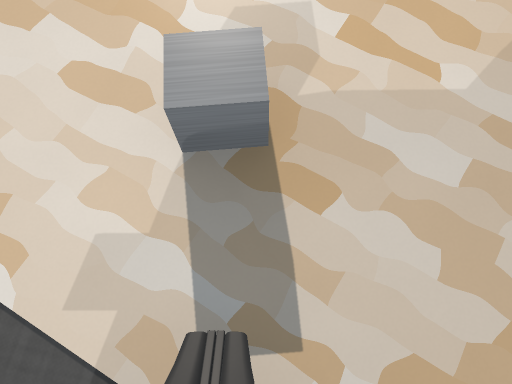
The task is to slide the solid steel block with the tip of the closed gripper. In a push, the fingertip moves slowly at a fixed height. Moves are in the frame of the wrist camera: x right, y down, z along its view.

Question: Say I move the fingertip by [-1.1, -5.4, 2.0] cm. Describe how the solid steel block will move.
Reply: It slides, and turns clockwise by about 25° (seen from above).

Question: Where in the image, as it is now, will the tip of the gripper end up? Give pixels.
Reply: [183, 105]
